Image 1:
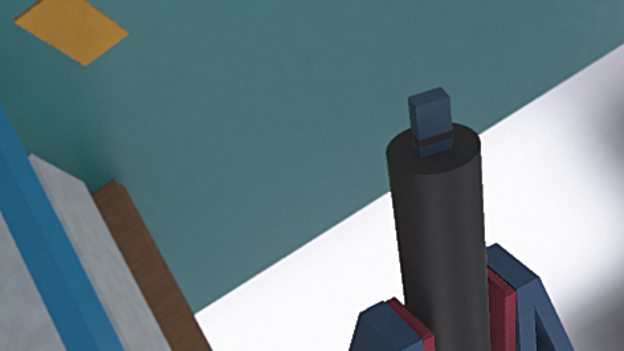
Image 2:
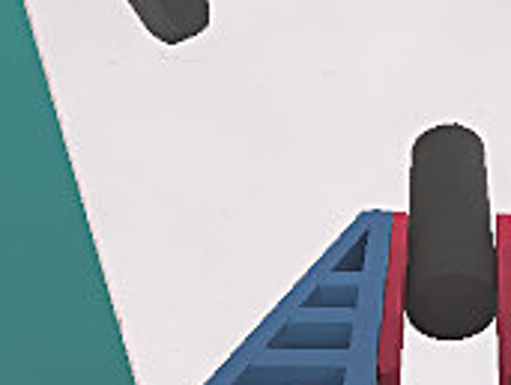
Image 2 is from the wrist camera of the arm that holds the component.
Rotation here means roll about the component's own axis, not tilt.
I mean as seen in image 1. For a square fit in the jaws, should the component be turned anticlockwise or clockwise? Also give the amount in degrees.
Anticlockwise, 13.2°
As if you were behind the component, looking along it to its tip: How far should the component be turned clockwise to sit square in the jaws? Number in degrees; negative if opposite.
13.2
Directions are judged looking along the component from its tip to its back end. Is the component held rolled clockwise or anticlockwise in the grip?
Clockwise
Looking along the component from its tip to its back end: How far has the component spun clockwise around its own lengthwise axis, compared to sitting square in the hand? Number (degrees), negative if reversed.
13.2
